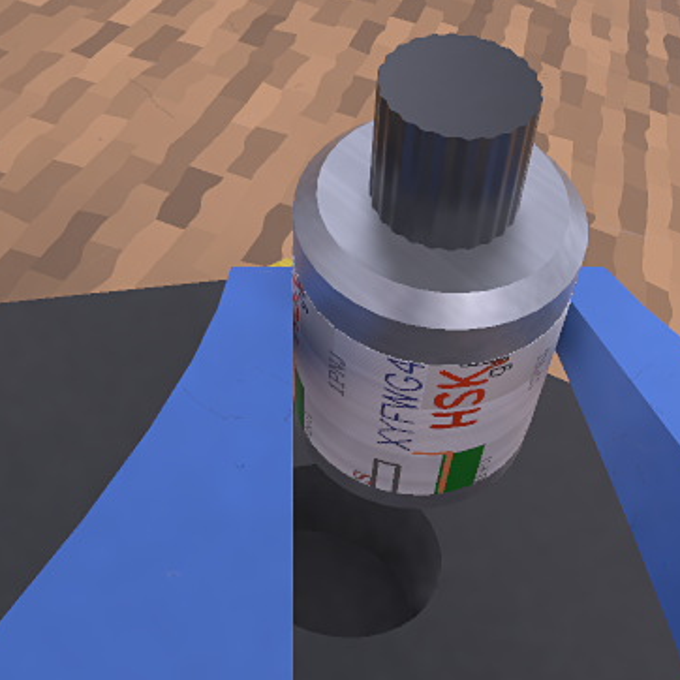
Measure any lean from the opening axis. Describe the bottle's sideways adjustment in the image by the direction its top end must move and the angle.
Right, 6°

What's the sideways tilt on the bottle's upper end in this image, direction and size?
Left, 6°

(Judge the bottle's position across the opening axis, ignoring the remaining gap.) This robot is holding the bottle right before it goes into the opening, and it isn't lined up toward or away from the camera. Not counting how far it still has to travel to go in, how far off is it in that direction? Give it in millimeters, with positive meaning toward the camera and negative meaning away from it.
-1.3 mm

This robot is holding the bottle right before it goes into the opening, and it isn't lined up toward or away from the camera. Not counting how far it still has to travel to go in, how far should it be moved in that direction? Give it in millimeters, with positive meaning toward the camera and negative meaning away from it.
+1.3 mm

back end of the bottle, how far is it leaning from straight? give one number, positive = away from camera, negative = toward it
-14°

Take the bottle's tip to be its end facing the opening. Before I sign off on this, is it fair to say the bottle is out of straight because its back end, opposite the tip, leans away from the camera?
No

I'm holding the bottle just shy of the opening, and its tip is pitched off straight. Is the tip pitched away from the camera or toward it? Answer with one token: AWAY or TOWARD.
AWAY

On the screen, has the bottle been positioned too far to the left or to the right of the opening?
It has been positioned too far to the right.
